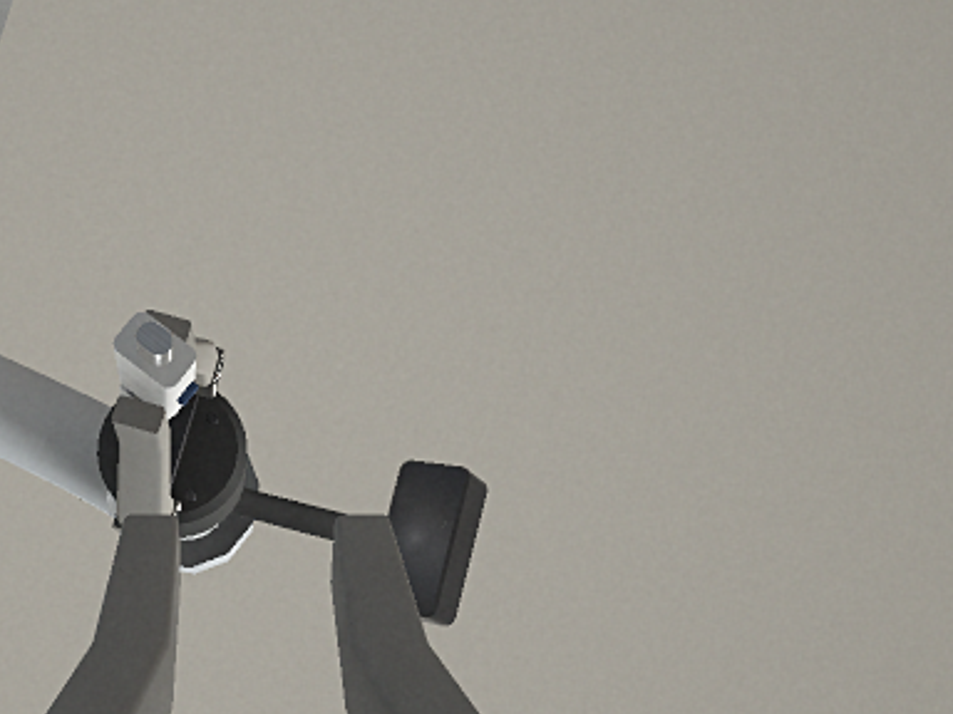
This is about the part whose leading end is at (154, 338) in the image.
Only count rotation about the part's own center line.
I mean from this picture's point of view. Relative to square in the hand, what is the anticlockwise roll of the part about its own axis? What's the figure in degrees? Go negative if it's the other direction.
-22
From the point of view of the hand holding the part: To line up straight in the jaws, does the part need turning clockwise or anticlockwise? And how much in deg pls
22° clockwise
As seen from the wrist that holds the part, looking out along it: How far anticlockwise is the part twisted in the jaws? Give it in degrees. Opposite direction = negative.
22
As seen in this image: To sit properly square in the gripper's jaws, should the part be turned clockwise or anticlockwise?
anticlockwise
